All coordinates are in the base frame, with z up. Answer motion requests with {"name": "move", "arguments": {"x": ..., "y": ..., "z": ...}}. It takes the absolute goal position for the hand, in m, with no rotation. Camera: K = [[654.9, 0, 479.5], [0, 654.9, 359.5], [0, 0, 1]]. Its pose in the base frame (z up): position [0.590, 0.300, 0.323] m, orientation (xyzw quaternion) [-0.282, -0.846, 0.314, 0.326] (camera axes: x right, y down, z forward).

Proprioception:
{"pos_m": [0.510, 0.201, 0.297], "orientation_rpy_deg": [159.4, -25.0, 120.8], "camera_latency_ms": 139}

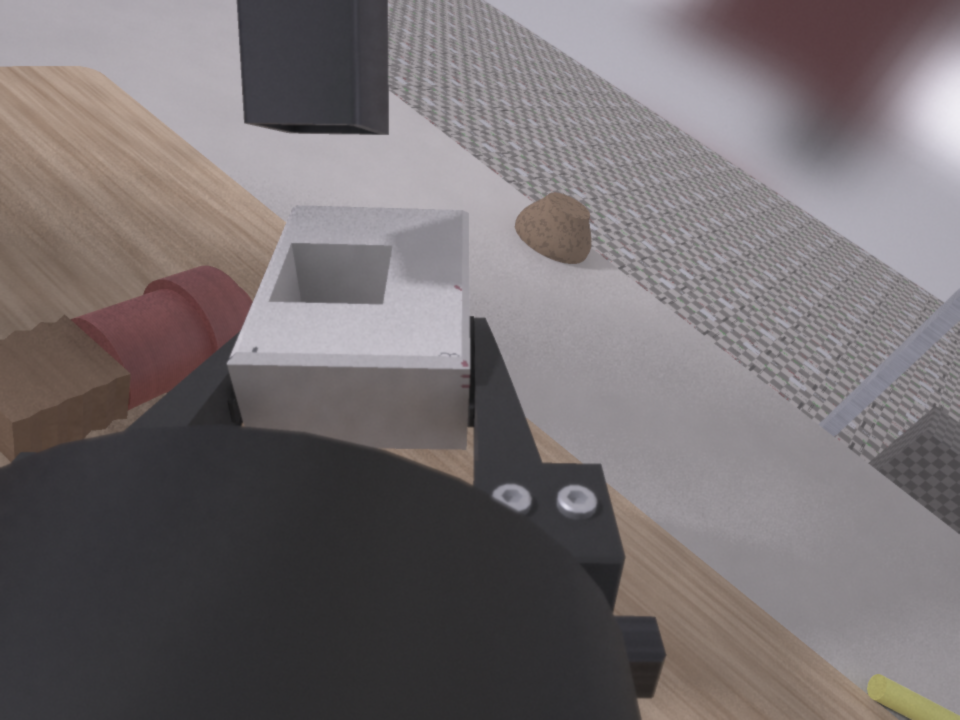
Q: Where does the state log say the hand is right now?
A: [0.510, 0.201, 0.297]

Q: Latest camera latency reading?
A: 139 ms

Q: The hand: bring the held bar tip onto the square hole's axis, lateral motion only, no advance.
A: {"name": "move", "arguments": {"x": 0.513, "y": 0.205, "z": 0.297}}
